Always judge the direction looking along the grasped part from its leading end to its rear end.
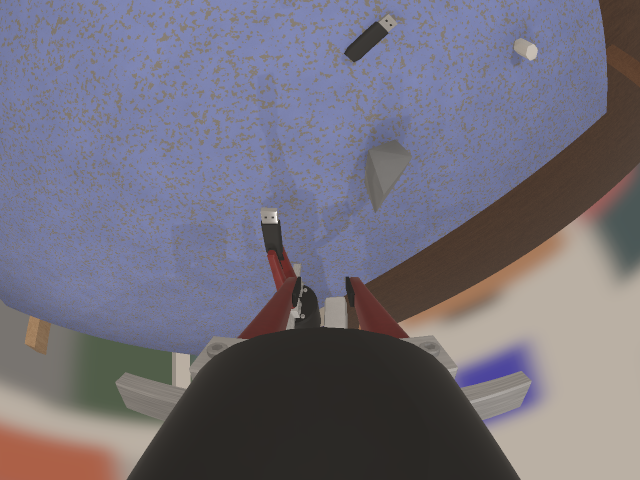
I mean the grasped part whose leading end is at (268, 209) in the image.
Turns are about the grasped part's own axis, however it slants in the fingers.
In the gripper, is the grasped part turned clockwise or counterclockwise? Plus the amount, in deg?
Counterclockwise, 3 degrees
